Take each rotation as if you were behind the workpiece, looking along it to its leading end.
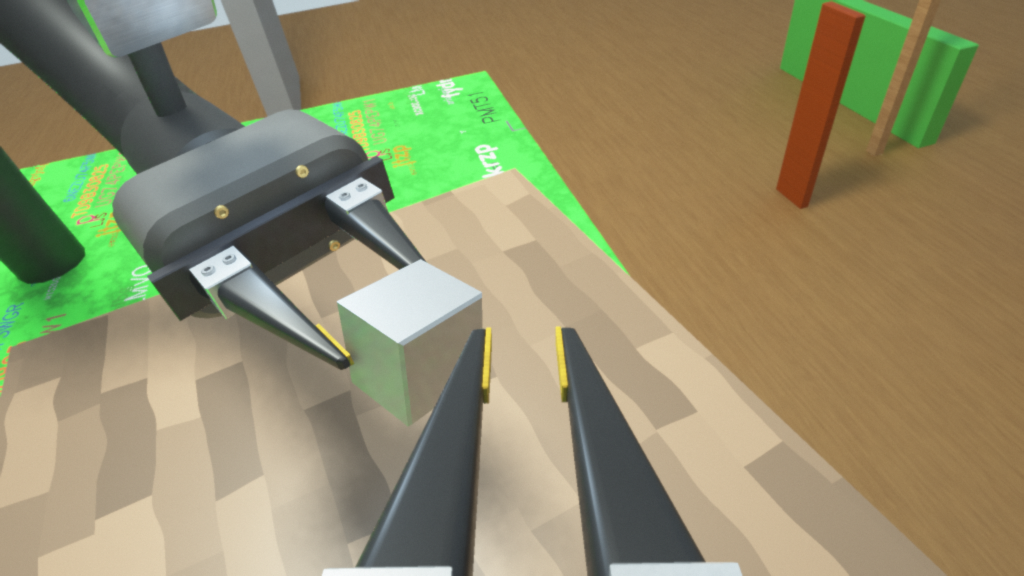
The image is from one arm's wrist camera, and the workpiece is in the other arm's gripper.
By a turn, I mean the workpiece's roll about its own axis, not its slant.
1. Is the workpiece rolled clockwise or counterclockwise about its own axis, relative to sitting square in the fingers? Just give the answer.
Counterclockwise
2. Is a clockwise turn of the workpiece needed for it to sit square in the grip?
Yes
